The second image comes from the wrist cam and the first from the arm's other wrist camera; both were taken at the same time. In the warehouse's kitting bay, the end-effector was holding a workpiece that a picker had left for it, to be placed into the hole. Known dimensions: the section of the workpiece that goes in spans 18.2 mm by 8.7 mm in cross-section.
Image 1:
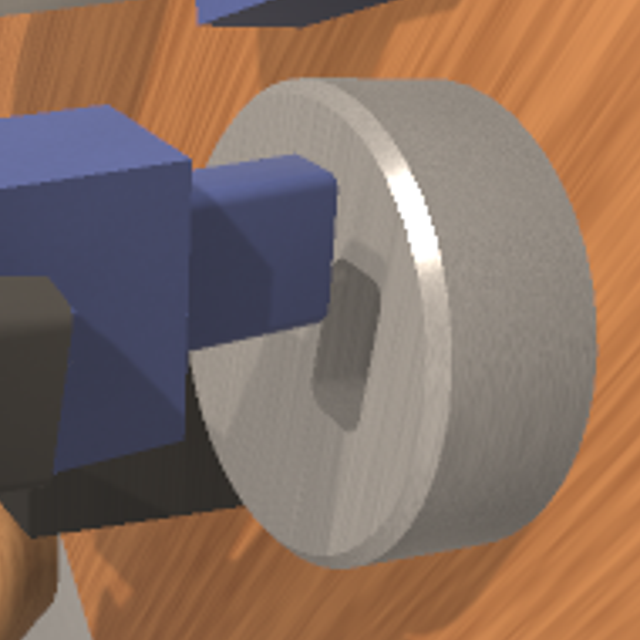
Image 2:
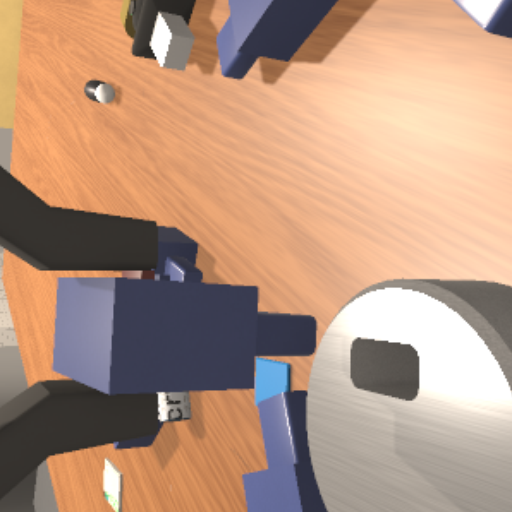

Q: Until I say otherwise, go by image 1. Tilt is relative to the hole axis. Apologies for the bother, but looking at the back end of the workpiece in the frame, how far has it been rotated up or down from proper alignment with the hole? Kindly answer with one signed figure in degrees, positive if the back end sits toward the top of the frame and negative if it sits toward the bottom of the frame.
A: -6°
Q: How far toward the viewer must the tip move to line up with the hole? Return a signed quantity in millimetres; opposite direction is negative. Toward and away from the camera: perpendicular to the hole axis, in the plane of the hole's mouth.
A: -13.1
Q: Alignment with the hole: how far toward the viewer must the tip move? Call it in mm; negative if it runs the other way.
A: -13.1
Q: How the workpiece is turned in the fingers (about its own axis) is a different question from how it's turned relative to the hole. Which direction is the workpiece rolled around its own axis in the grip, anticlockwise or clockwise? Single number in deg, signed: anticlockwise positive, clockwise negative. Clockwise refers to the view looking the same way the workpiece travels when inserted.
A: 0
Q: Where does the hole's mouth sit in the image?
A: (344, 345)
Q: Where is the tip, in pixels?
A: (312, 237)
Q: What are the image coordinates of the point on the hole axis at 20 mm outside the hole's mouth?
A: (200, 359)
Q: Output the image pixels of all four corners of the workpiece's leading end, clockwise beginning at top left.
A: (296, 153), (339, 176), (327, 322), (288, 293)
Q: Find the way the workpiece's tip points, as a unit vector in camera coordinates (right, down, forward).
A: [0.91, -0.16, 0.38]
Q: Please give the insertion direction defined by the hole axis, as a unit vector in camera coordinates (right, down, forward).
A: [0.92, -0.04, 0.38]
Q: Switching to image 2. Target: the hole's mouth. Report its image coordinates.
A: (382, 367)
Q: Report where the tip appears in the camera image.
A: (290, 333)
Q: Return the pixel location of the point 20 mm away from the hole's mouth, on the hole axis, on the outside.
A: (301, 371)
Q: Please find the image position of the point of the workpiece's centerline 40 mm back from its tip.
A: (128, 329)
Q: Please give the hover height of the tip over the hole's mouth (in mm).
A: 11.4 mm
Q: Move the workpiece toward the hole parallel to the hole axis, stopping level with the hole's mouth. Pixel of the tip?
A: (332, 332)
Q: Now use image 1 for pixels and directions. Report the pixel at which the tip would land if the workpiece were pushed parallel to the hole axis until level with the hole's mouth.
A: (397, 233)
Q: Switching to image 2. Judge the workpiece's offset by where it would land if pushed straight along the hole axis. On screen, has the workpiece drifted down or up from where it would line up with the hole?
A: Up
